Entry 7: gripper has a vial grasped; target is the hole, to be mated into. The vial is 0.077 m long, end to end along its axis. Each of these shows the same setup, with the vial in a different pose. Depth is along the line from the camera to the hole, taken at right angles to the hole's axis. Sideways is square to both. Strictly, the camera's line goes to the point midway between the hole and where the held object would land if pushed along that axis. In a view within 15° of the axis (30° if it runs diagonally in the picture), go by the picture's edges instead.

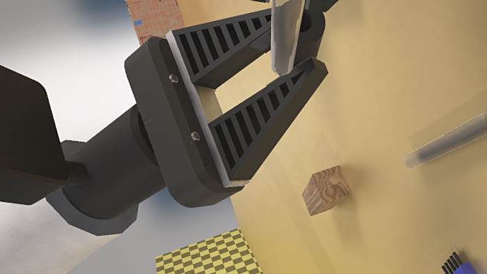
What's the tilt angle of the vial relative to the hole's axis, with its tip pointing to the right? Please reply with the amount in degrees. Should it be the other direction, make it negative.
0

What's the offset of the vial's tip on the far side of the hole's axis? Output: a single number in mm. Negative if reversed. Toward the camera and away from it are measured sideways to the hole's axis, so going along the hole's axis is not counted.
-21.7

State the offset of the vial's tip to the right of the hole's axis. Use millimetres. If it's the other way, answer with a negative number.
-5.3

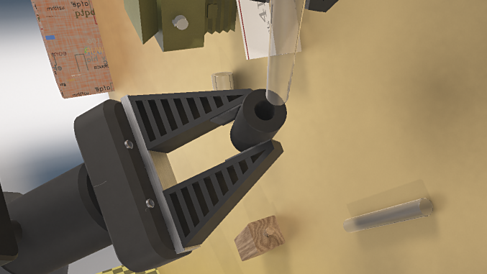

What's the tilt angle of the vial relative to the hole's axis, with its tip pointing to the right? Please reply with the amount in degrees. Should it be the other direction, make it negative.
11

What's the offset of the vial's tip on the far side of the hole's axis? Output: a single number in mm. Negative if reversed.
-2.6

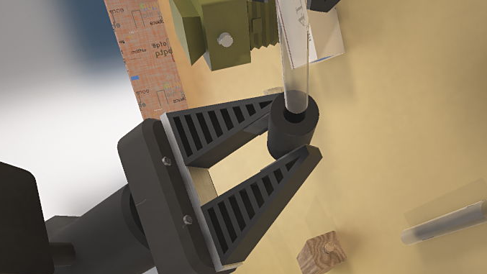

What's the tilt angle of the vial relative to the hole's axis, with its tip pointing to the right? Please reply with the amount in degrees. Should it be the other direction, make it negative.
7

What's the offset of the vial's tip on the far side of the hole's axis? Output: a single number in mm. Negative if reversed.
0.0

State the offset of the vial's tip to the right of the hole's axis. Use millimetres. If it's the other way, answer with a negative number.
0.1

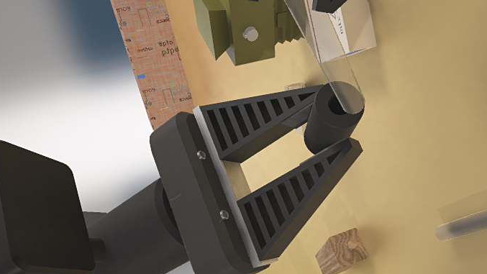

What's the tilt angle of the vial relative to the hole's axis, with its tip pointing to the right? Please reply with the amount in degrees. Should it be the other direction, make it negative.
26

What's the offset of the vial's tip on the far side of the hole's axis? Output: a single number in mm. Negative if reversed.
-1.7

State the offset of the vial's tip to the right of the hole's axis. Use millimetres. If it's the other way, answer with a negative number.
5.5

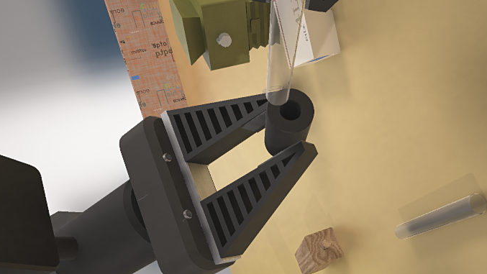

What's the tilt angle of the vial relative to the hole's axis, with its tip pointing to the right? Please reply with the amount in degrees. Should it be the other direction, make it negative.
0

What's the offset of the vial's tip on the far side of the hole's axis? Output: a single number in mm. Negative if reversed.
-1.5

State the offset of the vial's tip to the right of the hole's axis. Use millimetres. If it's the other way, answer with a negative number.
-6.6

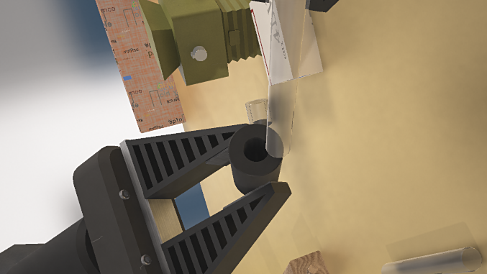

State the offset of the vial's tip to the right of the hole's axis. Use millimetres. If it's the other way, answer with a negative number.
8.5

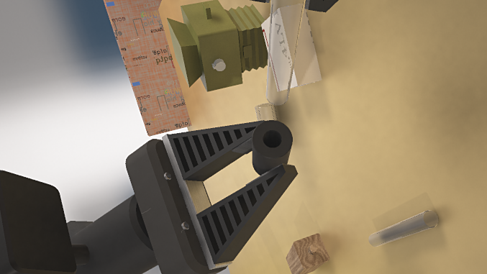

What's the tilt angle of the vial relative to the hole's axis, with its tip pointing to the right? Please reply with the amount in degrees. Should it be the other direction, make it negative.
0

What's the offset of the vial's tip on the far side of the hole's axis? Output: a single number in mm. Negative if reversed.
0.0

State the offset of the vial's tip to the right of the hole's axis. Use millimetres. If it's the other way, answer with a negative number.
0.0

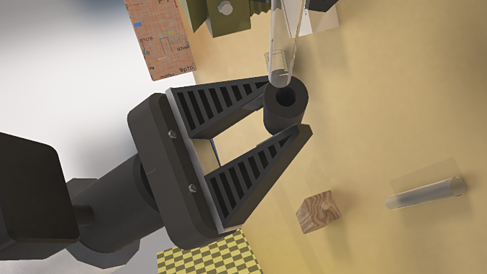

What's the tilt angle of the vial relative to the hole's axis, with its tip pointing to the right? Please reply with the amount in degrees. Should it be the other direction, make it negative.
0

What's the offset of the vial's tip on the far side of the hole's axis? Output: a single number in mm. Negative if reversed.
-1.3

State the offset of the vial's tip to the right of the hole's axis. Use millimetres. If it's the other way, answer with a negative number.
-4.1
